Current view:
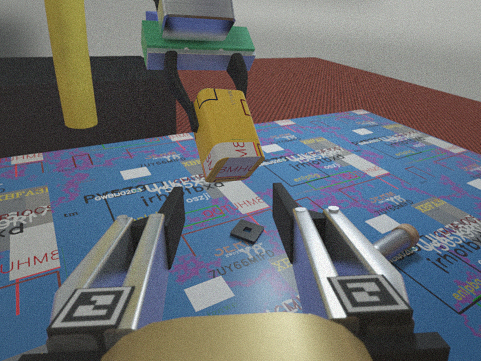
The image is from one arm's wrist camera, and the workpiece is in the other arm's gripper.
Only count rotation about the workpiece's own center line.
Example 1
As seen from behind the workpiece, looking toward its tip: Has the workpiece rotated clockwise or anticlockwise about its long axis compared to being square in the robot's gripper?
anticlockwise
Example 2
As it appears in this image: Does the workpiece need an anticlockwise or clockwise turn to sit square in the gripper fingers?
anticlockwise
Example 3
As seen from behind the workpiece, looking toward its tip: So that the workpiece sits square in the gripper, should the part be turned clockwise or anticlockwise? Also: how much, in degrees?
clockwise, 6°
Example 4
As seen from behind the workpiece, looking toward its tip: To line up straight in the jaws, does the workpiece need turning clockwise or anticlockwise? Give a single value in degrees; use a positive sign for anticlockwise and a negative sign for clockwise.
-6
